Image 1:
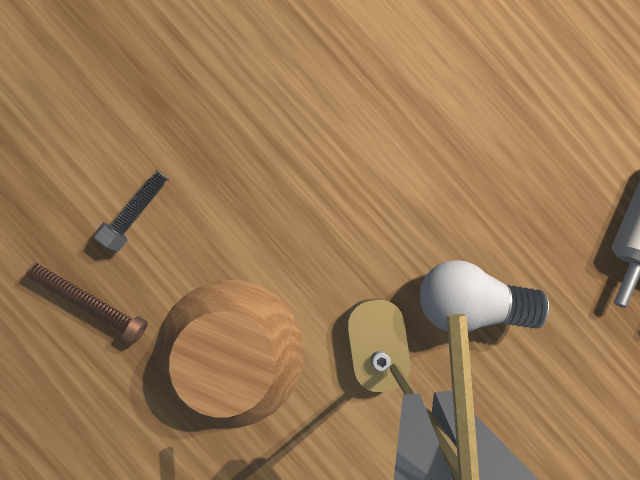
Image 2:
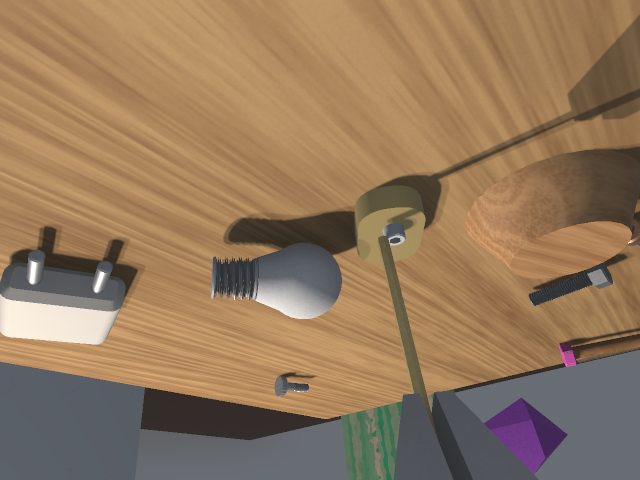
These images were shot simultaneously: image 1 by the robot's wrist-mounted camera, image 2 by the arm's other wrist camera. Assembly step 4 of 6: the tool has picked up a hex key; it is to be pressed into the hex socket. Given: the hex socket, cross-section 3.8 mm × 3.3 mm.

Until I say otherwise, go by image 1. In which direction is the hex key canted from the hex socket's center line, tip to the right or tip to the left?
Right
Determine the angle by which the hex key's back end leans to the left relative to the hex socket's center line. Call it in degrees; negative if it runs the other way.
+3
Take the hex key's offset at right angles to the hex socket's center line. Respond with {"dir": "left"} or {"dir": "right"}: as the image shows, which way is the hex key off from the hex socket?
{"dir": "right"}
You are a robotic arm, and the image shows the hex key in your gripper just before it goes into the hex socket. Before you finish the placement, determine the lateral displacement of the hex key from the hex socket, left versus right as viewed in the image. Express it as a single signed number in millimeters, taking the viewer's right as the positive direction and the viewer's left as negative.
+4.3 mm
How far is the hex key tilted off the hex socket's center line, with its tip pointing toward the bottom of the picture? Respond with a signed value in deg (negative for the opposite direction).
0
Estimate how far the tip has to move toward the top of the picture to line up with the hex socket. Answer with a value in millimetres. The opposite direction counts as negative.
+1.9
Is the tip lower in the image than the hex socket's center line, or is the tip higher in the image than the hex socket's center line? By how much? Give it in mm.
Lower, 1.9 mm
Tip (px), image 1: (394, 368)
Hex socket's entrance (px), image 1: (381, 362)
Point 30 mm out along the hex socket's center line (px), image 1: (400, 386)
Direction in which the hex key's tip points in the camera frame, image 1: [0.00, 0.03, 1.00]
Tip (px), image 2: (382, 238)
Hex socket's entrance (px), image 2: (395, 240)
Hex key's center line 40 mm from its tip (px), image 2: (414, 373)
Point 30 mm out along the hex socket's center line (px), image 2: (414, 337)
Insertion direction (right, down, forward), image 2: [-0.08, -0.85, 0.52]
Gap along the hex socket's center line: 0.2 mm
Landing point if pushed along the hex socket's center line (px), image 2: (382, 237)
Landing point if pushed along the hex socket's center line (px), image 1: (394, 368)
